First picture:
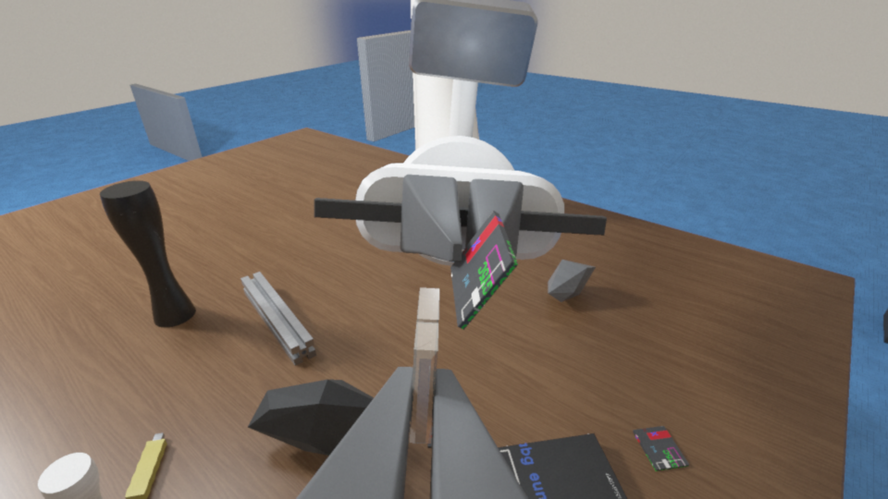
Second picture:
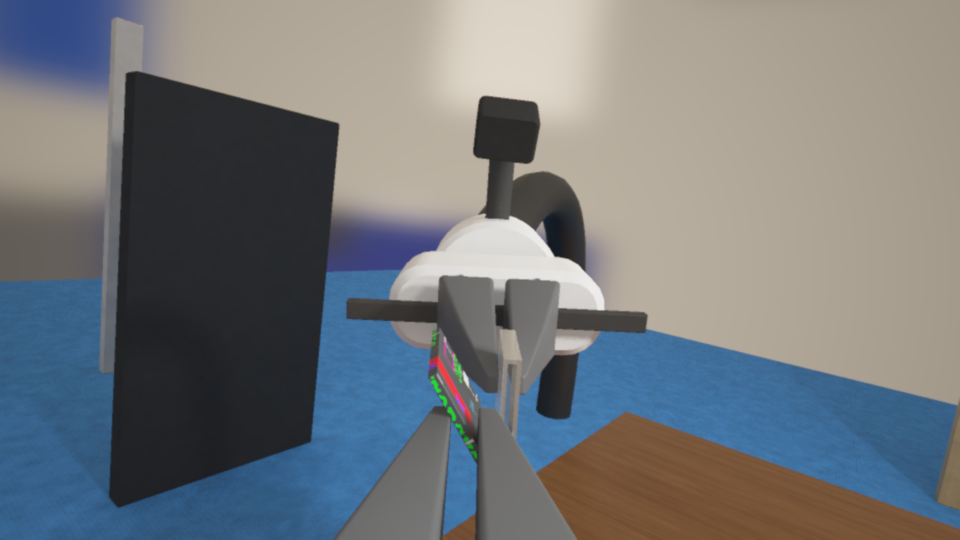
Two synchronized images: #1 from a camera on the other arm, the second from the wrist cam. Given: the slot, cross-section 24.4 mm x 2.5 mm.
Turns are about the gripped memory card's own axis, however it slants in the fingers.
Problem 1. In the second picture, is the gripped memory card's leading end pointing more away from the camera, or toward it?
Away
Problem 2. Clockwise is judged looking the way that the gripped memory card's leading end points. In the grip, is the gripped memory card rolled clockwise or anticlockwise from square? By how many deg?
30° anticlockwise
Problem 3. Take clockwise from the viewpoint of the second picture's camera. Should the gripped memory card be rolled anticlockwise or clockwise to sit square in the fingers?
Clockwise
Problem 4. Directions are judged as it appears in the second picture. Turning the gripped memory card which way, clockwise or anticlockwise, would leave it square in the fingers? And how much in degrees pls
30° clockwise
